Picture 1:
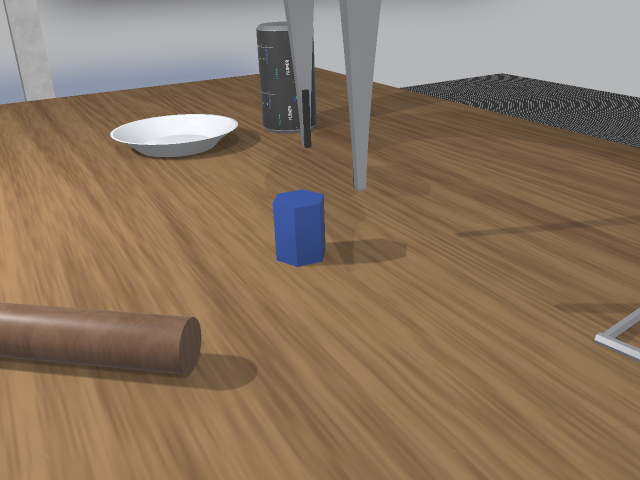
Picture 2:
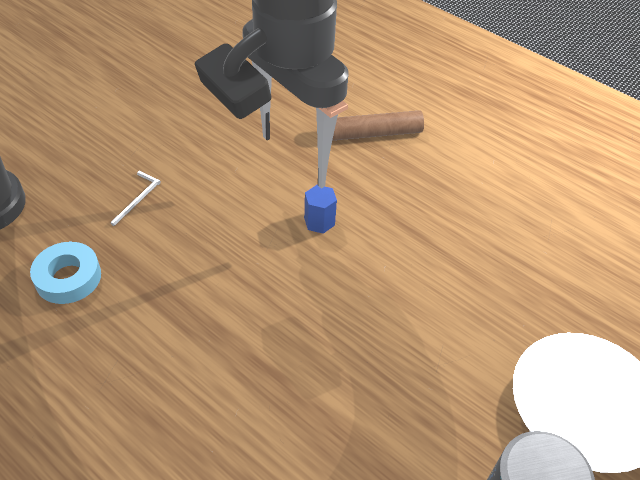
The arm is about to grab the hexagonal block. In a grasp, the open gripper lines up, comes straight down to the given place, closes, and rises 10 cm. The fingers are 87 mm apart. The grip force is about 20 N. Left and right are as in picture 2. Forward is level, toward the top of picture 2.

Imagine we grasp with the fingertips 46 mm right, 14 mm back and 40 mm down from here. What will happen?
A finger catches its edge, and pushes it aside.
